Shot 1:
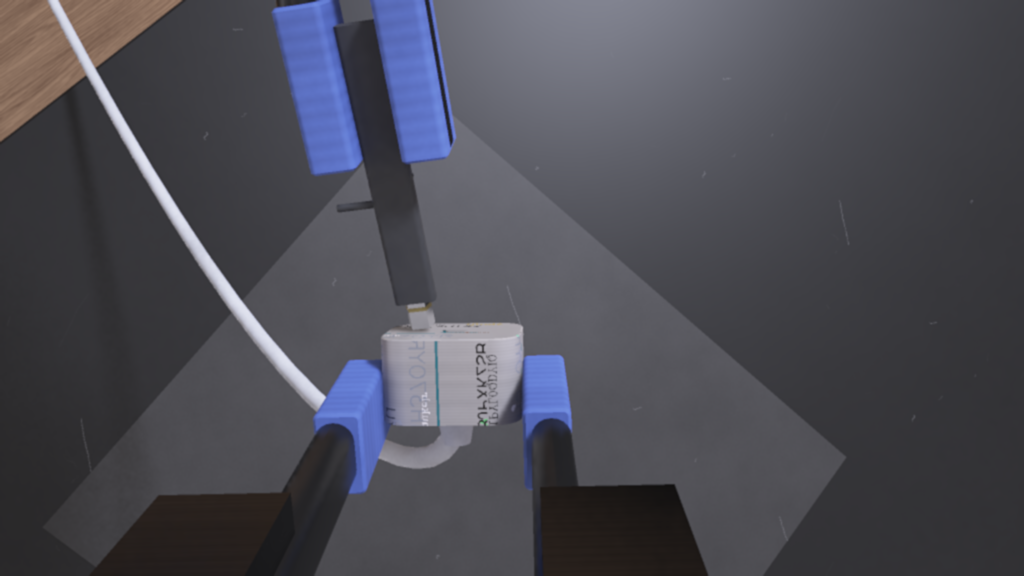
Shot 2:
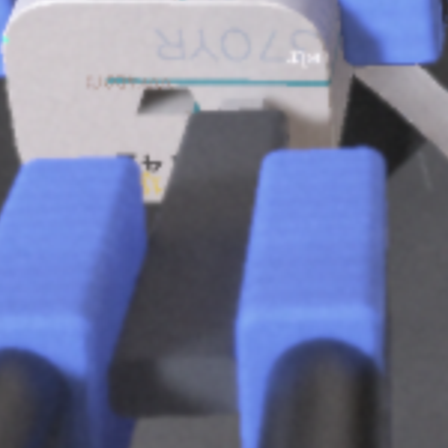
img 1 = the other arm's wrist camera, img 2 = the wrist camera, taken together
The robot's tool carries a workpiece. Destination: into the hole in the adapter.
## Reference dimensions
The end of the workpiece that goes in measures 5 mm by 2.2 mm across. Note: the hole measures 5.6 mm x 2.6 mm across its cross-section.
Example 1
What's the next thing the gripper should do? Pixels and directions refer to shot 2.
Tilt the workpiece's rear end 21° to the far side, pivoting on its tip. Shift the workpiece 6 mm left and 2 mm to the far side. Then guide it straight in.
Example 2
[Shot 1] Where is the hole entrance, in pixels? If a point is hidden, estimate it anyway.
(453, 331)
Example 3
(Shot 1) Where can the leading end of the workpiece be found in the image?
(421, 326)
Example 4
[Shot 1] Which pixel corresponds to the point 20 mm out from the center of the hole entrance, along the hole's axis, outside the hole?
(450, 227)
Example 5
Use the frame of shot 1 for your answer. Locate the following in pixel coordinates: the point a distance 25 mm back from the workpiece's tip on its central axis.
(396, 205)
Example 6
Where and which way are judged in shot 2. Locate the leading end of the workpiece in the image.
(243, 111)
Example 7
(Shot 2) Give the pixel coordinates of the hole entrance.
(168, 101)
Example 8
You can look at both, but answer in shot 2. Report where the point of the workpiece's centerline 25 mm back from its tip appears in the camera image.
(218, 210)
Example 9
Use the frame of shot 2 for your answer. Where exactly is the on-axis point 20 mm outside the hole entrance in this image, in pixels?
(121, 261)
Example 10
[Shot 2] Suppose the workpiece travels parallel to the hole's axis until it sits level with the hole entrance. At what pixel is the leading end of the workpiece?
(244, 104)
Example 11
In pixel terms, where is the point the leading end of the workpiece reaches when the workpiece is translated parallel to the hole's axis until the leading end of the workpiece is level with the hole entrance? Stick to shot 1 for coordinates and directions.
(422, 331)
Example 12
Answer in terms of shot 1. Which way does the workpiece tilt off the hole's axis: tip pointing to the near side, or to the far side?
far side
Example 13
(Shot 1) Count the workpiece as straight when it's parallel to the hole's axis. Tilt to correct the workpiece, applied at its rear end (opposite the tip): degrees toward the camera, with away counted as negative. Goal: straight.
-19°
